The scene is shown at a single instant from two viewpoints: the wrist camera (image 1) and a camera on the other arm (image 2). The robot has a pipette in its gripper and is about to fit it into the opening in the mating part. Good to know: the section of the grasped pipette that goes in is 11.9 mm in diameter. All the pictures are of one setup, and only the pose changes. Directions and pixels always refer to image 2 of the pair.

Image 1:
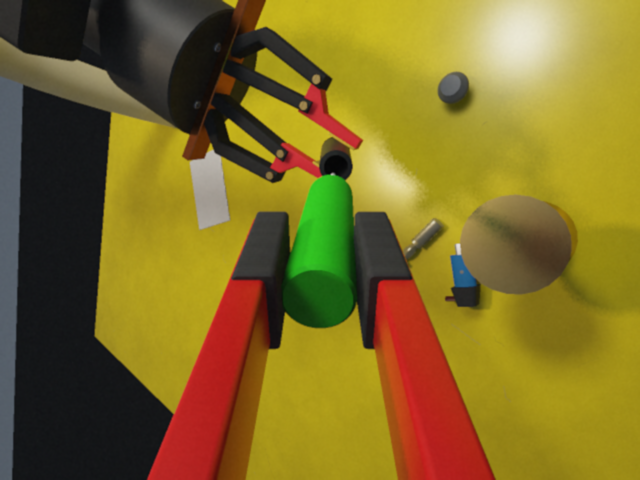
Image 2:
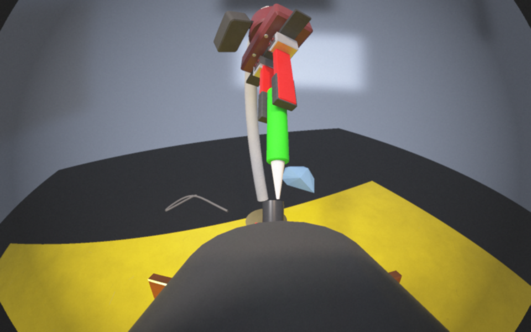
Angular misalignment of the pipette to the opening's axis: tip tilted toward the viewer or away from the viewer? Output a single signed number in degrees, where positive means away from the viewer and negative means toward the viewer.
2

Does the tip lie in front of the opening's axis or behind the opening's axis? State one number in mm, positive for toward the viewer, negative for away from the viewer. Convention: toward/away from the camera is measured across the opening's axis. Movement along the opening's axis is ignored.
-0.7
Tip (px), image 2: (277, 198)

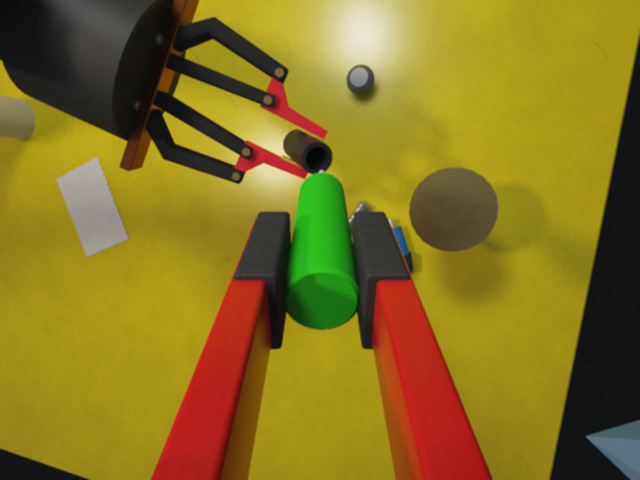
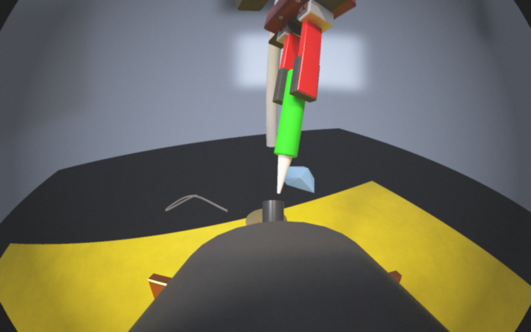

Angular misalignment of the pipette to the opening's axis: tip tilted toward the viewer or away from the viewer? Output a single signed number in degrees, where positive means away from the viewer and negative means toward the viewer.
19

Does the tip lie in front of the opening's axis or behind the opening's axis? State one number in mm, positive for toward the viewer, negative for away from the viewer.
-2.1
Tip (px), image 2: (278, 193)

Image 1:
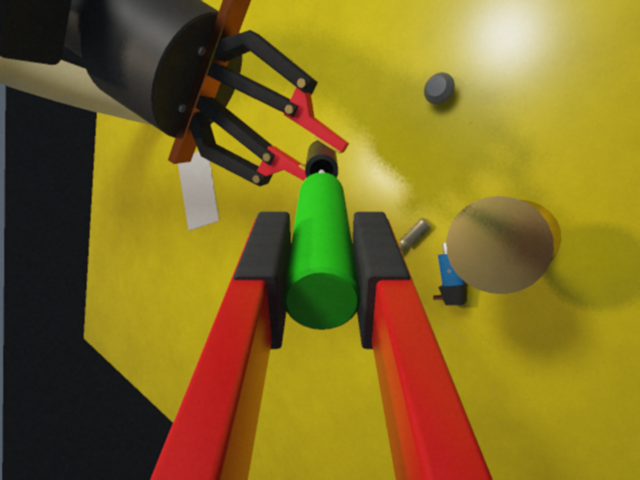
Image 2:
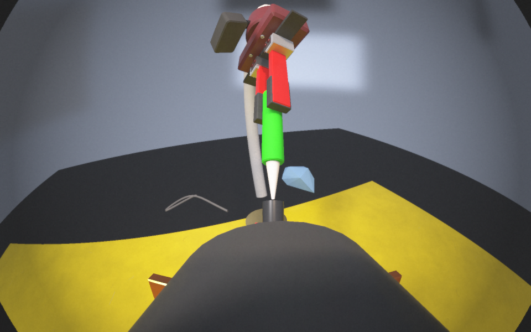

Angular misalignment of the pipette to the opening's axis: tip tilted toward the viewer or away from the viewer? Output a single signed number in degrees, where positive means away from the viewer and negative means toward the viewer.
0

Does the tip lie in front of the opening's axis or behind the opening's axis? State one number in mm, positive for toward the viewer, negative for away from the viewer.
0.0
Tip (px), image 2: (273, 199)

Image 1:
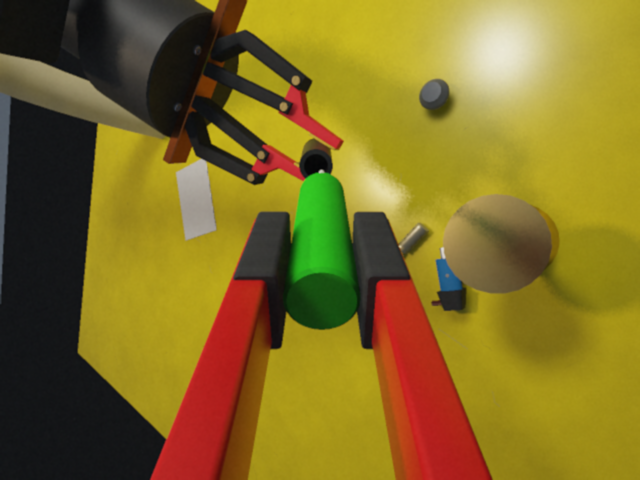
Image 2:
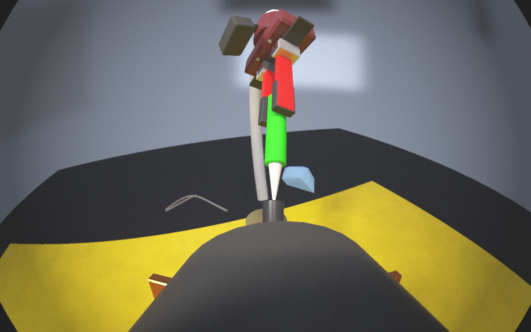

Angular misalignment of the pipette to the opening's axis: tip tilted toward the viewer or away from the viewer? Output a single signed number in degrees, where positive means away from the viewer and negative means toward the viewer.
-1

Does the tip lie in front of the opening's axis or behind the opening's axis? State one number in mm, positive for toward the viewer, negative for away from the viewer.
-3.9
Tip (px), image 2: (274, 200)
